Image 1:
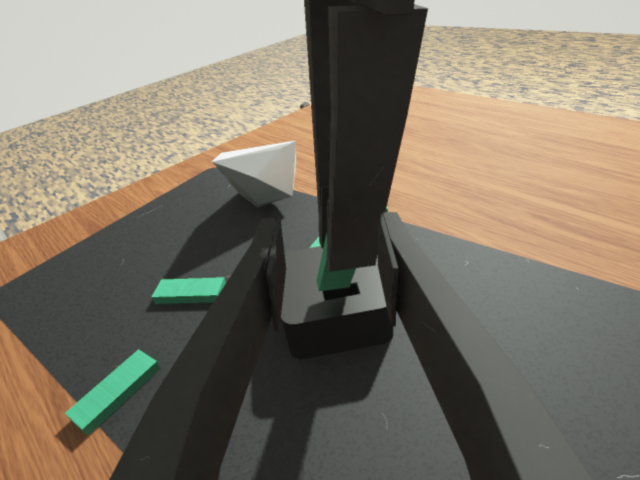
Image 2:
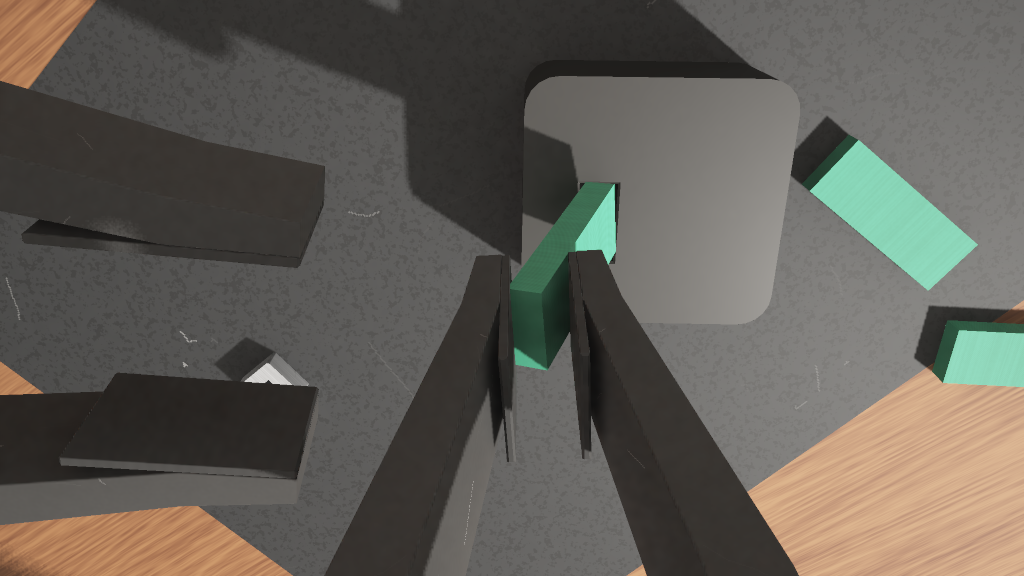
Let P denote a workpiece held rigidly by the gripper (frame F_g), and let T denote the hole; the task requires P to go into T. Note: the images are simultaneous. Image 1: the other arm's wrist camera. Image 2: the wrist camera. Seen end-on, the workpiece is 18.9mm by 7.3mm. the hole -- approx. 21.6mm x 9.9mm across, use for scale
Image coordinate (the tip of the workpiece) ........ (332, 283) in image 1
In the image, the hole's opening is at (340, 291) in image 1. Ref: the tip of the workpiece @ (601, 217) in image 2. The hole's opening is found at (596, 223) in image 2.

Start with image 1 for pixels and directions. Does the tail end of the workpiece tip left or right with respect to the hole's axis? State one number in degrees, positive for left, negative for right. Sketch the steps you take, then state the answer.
Tip at (332, 283)
10 mm back along its center line: (335, 275)
If it were straight, that would be at (331, 271)
The difference has a component of 3.4 px right
At about 1.71 px/mm, that's 3.4 / 1.71 = 2.0 mm
Its tail end leans asin(2.0 / 10) = 12° that way, so its tip points left
So: -12
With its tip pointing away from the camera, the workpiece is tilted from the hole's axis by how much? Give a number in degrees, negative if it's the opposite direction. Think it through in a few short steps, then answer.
Tip at (332, 283)
10 mm back along its center line: (335, 275)
If it were straight, that would be at (331, 271)
The difference has a component of 3.9 px toward the camera
At about 1.13 px/mm, that's 3.9 / 1.13 = 3.5 mm
Its tail end leans asin(3.5 / 10) = 20° that way, so its tip points away from the camera
So: +20
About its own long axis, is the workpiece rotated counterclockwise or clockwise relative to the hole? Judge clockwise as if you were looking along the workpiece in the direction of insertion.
Counterclockwise
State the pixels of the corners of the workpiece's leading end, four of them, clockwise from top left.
(316, 280), (346, 276), (349, 287), (318, 291)
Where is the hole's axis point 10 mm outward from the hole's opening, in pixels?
(339, 279)
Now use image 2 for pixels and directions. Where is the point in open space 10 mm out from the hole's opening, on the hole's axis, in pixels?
(600, 236)
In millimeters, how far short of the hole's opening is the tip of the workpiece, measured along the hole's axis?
6.9 mm
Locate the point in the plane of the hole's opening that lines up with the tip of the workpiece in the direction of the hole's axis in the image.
(598, 208)
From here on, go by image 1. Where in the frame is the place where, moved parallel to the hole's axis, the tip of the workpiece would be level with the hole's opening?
(334, 292)
